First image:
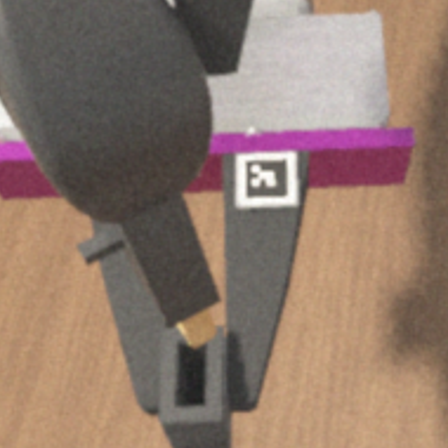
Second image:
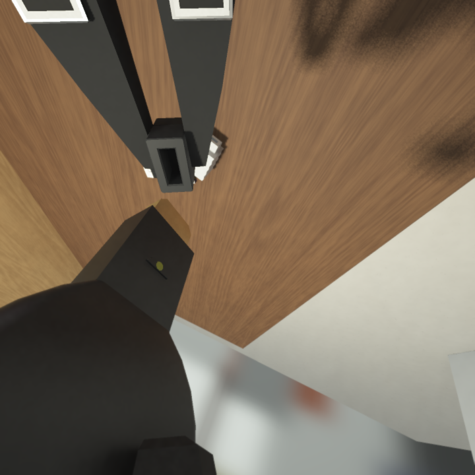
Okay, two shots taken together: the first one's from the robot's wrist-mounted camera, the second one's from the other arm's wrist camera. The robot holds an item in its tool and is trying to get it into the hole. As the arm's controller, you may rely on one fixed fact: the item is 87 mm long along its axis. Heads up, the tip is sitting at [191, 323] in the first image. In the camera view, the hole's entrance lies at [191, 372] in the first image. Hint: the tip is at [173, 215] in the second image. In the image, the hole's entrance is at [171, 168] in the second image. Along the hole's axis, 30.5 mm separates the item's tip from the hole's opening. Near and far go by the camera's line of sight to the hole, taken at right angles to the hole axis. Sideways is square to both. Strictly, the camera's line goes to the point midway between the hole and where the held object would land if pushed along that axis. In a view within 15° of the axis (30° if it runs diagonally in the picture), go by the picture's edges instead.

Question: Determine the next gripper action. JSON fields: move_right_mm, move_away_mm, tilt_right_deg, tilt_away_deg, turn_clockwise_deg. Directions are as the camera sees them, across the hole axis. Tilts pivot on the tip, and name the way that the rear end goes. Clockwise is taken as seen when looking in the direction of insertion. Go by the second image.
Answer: {"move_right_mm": -4.7, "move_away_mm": -0.6, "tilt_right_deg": 11, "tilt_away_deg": 6, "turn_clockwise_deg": 29}

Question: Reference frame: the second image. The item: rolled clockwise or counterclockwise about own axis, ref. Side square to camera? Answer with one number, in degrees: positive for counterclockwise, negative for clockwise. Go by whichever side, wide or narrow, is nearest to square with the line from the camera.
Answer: -28

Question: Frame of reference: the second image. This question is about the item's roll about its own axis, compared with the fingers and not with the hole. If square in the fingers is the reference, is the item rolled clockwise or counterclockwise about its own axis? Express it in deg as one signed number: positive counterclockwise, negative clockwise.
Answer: 24
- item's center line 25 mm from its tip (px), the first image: [157, 242]
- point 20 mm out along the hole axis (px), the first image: [180, 336]
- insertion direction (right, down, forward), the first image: [0.01, 0.44, 0.90]
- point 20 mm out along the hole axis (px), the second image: [165, 194]
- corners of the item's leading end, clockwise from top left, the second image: [157, 204], [167, 198], [188, 225], [179, 230]
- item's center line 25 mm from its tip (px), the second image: [147, 262]
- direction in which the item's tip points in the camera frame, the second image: [0.06, -0.62, 0.79]
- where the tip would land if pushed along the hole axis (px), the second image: [181, 172]
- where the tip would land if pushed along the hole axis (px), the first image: [208, 380]

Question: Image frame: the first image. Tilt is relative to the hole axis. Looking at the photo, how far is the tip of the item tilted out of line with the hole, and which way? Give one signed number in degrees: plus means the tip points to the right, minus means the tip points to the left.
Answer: 4°

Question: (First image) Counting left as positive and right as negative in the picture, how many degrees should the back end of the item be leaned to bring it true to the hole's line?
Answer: -4°
